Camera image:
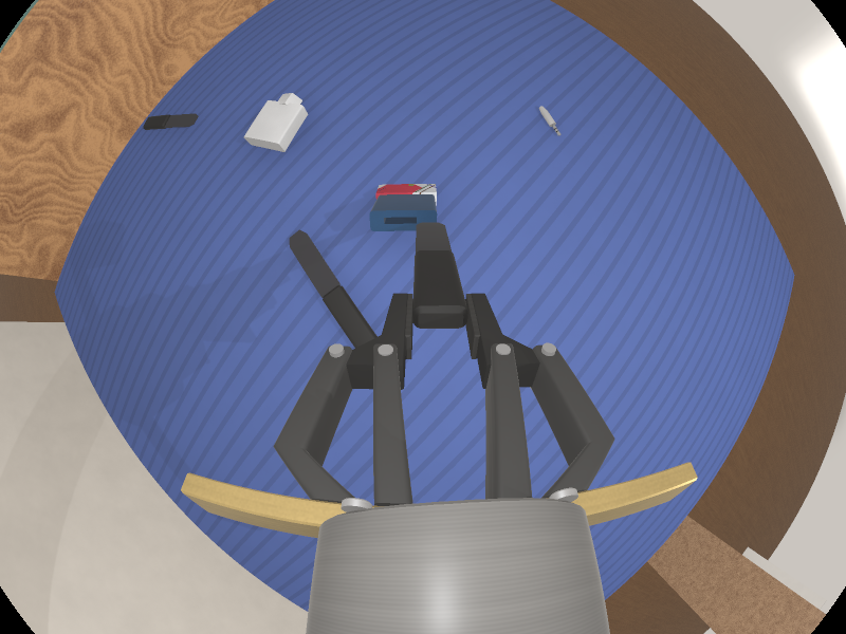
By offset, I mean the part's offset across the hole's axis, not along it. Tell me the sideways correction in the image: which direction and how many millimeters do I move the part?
Left, 22 mm
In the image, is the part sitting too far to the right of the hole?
Yes
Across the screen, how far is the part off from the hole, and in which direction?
22 mm to the right
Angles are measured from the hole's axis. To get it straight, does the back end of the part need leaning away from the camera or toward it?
Away from the camera
